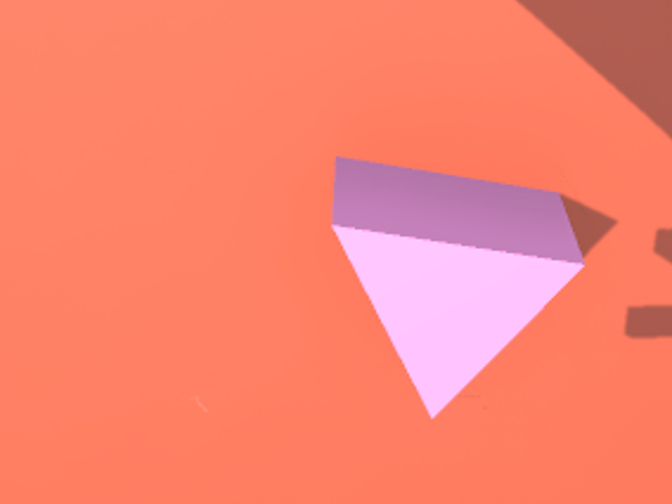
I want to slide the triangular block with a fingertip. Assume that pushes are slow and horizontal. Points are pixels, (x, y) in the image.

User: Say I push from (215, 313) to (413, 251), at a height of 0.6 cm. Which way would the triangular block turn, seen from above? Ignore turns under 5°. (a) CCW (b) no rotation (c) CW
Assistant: b
